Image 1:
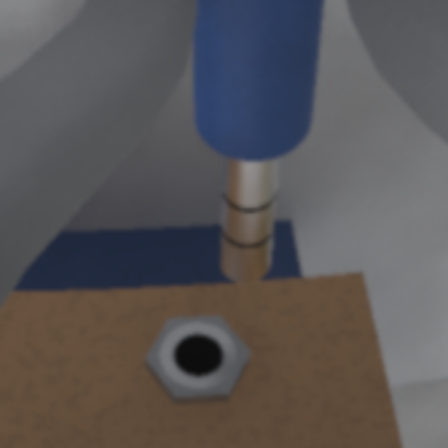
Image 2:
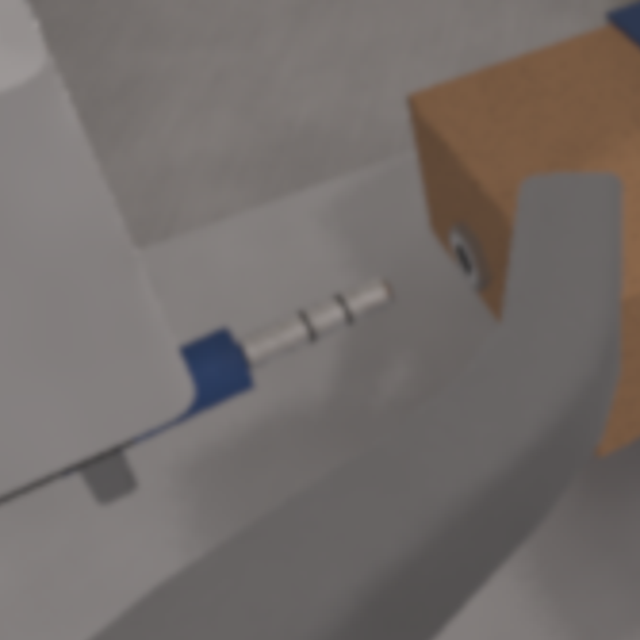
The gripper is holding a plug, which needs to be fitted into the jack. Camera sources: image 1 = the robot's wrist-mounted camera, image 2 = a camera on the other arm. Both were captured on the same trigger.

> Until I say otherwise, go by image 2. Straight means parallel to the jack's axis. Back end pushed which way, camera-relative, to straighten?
Away from the camera.
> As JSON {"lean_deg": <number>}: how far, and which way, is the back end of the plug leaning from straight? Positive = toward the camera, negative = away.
{"lean_deg": 3}
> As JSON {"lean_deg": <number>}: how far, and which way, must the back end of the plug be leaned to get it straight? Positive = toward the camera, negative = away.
{"lean_deg": -3}
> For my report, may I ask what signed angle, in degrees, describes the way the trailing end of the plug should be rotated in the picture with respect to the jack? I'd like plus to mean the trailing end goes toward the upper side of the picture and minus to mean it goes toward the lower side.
+2°
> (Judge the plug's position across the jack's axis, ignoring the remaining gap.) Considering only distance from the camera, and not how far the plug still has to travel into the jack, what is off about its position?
It is too far from the camera
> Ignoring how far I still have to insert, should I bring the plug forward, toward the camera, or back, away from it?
I should bring it forward.
